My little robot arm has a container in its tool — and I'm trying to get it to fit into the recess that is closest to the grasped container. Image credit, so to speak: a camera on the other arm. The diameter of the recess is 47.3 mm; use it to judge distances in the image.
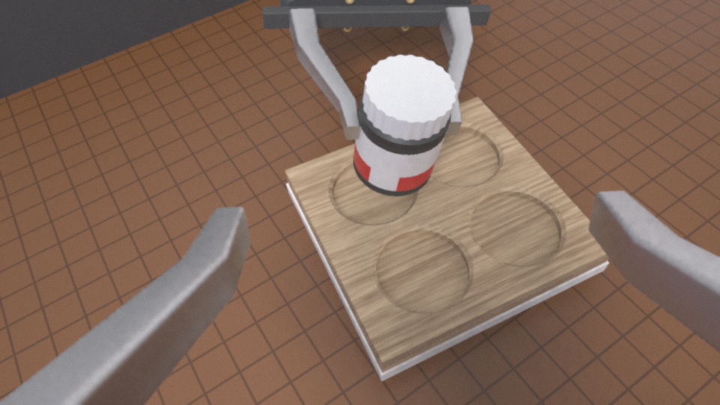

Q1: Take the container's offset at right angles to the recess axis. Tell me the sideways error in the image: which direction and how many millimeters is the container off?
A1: Right, 11 mm

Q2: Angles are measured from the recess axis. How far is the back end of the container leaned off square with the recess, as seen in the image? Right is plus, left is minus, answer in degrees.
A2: 7.6°

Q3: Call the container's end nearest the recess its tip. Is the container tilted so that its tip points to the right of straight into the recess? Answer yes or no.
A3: no

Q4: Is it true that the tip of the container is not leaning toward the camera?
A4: Yes

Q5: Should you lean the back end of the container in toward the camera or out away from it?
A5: away

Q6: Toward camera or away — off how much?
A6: 2 mm away from the camera.
